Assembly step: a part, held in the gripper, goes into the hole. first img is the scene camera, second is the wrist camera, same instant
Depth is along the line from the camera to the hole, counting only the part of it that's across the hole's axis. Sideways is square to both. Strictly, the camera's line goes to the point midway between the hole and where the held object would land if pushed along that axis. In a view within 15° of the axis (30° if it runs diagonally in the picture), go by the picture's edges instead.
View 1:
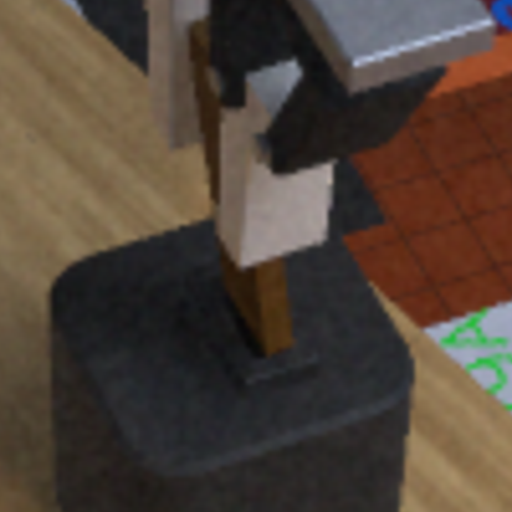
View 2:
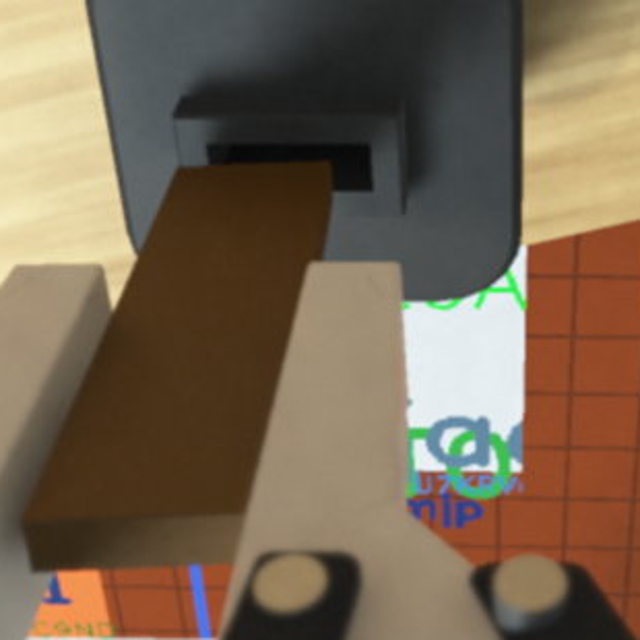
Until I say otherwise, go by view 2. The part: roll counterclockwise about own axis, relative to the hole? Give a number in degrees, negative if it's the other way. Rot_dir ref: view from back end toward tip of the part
0
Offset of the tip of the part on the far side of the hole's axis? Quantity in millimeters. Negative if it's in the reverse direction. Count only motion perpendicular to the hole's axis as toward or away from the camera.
1
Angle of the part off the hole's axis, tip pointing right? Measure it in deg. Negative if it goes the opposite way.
-1
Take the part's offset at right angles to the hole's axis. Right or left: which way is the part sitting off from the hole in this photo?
left
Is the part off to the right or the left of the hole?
It's off to the left.
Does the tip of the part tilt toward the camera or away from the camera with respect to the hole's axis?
Away
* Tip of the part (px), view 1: (258, 315)
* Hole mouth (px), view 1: (249, 313)
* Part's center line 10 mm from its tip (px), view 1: (253, 276)
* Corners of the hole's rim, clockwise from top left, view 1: (208, 278), (244, 266), (291, 348), (254, 361)
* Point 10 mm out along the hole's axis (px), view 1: (251, 275)
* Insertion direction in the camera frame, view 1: [-0.03, 0.66, 0.75]
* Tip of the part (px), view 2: (256, 182)
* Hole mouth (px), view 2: (290, 168)
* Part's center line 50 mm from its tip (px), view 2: (180, 434)
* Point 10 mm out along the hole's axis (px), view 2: (276, 212)
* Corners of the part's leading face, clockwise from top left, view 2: (177, 165), (330, 160), (333, 198), (182, 203)
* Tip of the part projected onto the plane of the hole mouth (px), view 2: (261, 167)
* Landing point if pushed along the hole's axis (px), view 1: (258, 328)
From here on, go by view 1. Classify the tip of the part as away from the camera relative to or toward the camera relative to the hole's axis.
Toward
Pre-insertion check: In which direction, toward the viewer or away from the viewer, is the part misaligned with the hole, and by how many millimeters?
Toward the viewer, 3 mm
